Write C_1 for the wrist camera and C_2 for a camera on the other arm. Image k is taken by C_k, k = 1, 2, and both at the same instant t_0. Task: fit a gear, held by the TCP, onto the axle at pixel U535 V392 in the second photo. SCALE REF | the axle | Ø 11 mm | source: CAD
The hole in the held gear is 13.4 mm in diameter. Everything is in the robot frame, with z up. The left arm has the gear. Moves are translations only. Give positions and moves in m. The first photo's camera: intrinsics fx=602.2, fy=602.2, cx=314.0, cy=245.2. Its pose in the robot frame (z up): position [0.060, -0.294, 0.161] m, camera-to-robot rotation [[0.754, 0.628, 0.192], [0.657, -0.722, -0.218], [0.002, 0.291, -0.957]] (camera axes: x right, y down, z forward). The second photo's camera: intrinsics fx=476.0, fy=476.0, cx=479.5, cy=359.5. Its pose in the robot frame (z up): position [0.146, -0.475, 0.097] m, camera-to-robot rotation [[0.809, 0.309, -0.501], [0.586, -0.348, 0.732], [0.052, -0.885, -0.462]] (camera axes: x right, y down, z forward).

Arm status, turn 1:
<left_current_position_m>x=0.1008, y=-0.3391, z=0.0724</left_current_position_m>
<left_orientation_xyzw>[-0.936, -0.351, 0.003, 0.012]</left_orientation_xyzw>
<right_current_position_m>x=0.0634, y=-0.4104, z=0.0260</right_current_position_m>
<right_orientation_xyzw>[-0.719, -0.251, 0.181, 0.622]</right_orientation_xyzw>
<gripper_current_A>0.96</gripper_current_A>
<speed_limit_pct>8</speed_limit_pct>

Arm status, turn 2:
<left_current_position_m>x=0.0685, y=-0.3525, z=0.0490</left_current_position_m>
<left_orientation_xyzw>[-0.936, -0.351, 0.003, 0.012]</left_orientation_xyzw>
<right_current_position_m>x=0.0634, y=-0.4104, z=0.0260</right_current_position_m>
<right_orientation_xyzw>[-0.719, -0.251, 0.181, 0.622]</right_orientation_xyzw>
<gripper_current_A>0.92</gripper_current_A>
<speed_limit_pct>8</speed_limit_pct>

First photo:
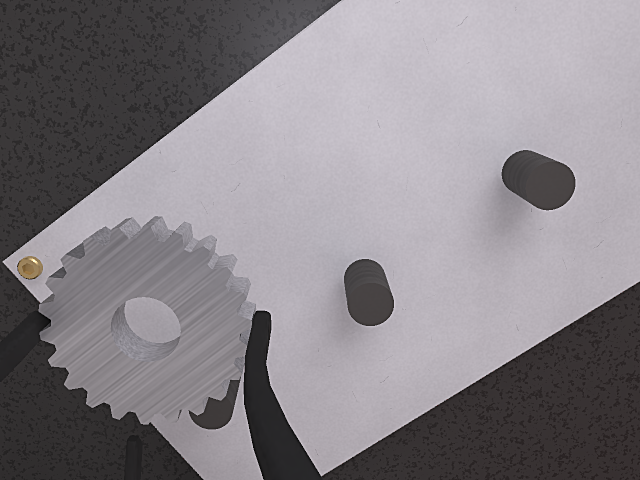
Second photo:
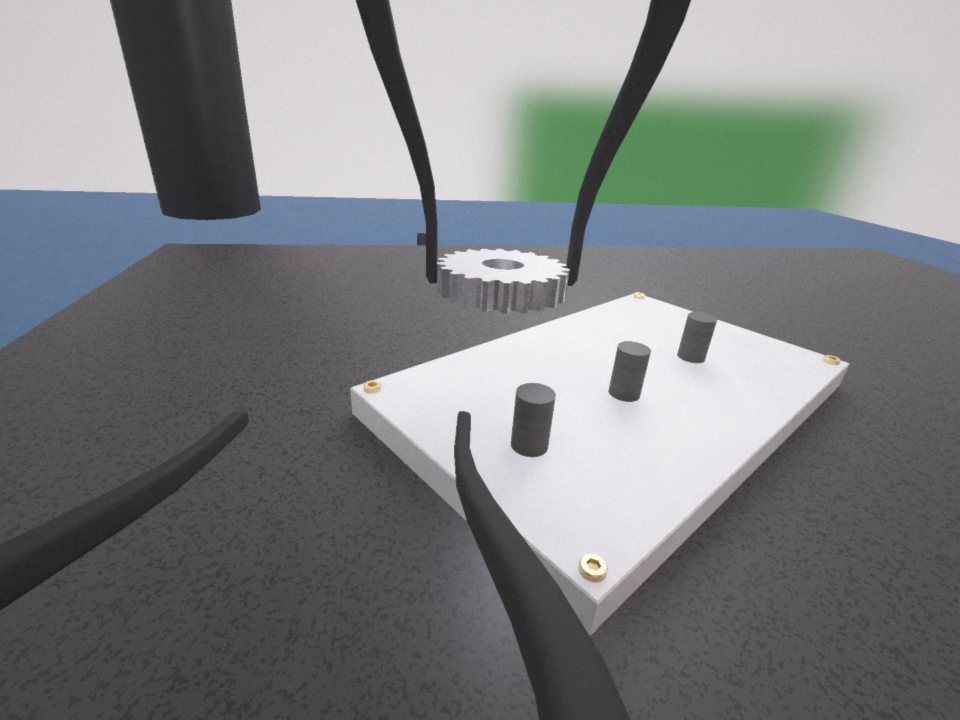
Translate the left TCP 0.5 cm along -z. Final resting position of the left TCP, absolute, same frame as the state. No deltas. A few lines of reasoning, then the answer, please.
Now at x=0.0685, y=-0.3525, z=0.0490
Move by x=0.0000, y=0.0000, z=-0.0050
x: 0.0685 + 0.0000 = 0.0685
y: -0.3525 + 0.0000 = -0.3525
z: 0.0490 - 0.0050 = 0.0440
So: x=0.0685, y=-0.3525, z=0.0440

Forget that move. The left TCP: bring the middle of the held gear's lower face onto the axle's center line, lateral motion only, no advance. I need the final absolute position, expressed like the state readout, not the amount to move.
x=0.0955, y=-0.3736, z=0.0490

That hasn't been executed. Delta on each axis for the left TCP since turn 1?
x=-0.0323, y=-0.0134, z=-0.0234

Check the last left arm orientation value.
[-0.936, -0.351, 0.003, 0.012]
